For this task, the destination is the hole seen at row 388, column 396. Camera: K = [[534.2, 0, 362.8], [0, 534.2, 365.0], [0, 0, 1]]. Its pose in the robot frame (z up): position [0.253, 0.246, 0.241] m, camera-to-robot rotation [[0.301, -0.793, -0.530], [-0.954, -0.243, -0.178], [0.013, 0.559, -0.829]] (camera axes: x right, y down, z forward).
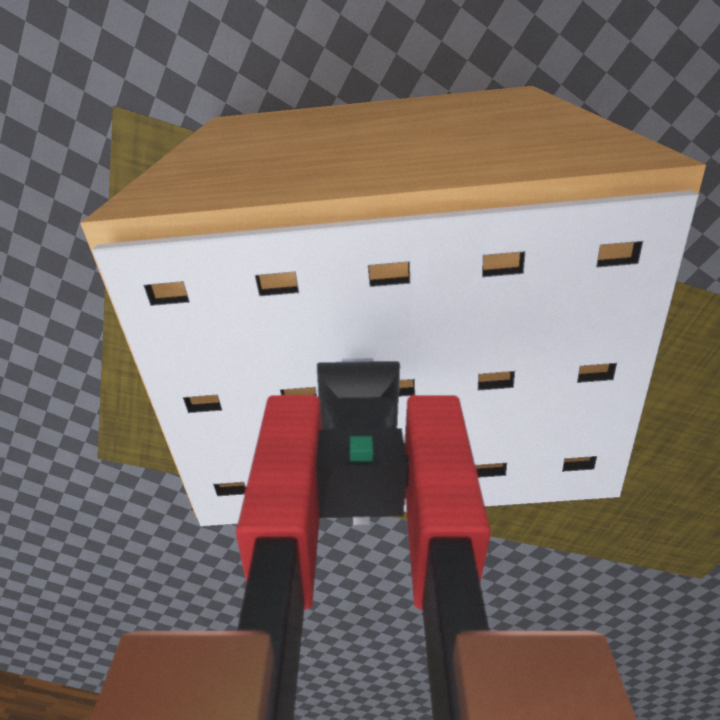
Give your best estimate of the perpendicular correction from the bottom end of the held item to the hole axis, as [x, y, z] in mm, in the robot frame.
[-5.3, -11.8, 0.0]
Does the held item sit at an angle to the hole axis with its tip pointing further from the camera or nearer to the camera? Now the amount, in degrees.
further, 1°
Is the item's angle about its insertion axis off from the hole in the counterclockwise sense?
No.
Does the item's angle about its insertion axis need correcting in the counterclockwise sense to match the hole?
Yes.
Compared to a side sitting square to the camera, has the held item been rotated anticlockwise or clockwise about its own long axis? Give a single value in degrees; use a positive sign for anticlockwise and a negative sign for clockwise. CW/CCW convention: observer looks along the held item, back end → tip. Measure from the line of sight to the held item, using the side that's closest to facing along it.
-1
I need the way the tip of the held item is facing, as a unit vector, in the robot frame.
[-0.02, 0.01, -1.00]
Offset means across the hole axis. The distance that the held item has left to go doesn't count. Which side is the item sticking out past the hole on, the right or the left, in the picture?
left
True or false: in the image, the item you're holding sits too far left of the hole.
True
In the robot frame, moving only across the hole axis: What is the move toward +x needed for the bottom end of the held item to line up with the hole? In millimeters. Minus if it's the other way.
-5.3
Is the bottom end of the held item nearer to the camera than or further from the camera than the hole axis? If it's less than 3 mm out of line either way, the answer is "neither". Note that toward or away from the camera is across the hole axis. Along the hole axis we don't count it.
nearer
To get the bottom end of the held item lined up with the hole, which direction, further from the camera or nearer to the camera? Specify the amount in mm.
further, 9.2 mm
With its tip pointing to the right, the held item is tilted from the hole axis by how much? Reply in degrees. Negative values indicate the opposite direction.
-1
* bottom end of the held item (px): [357, 364]
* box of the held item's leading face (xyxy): [341, 357, 373, 371]
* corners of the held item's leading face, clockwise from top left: [341, 358], [373, 357], [373, 371], [341, 371]
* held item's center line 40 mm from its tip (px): [361, 491]
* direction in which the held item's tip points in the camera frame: [-0.03, -0.54, 0.84]
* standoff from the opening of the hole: 2.1 mm
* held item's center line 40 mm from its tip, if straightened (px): [358, 495]
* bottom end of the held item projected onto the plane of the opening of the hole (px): [357, 359]
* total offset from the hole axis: 12.9 mm
